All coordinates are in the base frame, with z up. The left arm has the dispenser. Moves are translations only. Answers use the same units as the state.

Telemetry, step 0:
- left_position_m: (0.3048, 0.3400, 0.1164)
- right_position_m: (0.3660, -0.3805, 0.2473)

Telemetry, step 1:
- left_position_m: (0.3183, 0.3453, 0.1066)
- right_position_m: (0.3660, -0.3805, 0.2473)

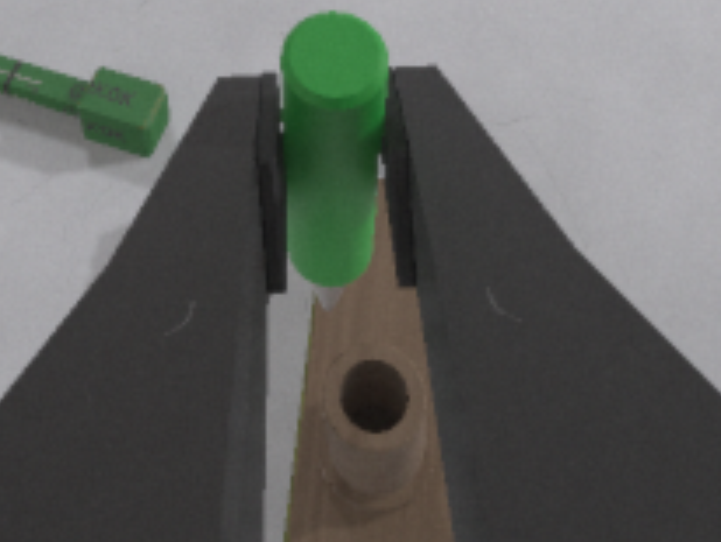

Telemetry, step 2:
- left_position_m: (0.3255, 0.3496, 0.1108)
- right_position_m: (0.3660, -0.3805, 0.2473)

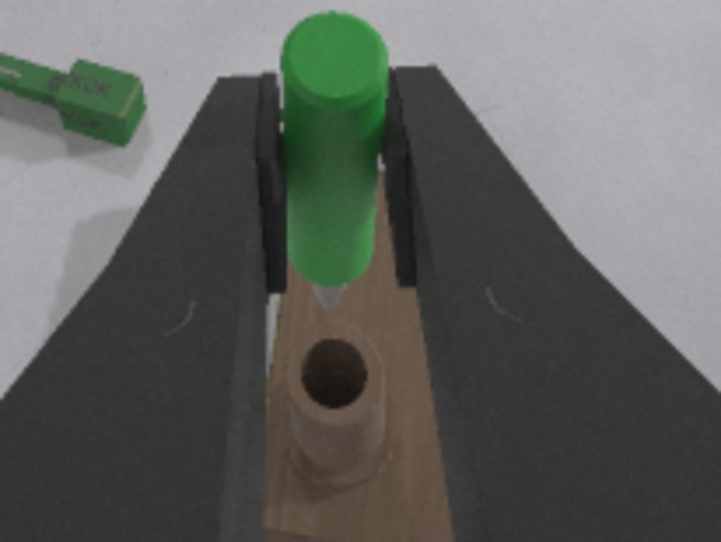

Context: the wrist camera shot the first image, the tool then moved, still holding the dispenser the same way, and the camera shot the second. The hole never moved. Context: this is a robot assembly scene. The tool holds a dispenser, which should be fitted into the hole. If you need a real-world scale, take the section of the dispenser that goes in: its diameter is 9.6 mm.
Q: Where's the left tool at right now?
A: (0.3255, 0.3496, 0.1108)

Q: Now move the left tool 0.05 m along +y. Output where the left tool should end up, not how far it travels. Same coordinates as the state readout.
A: (0.3255, 0.3996, 0.1108)

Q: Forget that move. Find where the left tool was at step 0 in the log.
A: (0.3048, 0.3400, 0.1164)
